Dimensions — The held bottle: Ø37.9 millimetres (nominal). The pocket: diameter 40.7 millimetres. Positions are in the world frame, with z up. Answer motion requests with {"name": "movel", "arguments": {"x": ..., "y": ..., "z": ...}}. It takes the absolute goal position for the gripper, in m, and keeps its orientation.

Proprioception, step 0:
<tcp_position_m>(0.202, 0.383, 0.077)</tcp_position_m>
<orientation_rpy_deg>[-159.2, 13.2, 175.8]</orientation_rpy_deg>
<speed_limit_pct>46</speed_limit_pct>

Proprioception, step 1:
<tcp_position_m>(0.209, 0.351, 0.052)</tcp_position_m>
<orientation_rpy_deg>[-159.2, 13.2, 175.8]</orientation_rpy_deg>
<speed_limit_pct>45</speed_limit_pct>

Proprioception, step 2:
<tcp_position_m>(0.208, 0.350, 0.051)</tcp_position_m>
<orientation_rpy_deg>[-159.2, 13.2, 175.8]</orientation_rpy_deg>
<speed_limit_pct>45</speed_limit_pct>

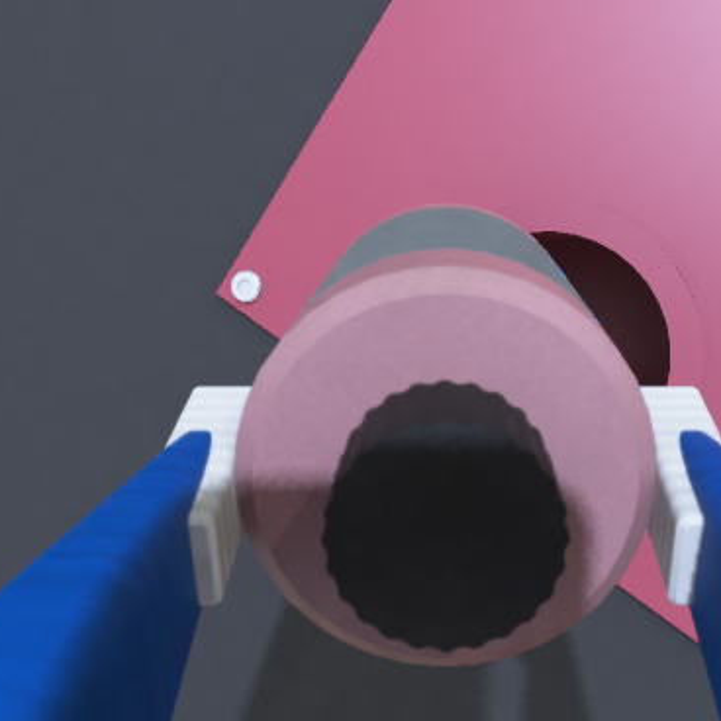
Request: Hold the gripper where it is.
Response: {"name": "movel", "arguments": {"x": 0.208, "y": 0.350, "z": 0.051}}
